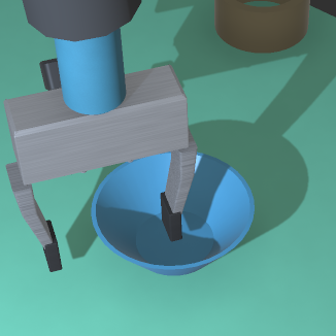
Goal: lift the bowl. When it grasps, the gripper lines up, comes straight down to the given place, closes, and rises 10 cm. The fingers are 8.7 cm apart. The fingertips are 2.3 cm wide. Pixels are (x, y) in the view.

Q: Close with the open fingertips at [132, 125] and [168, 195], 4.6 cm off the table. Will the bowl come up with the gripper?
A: No.
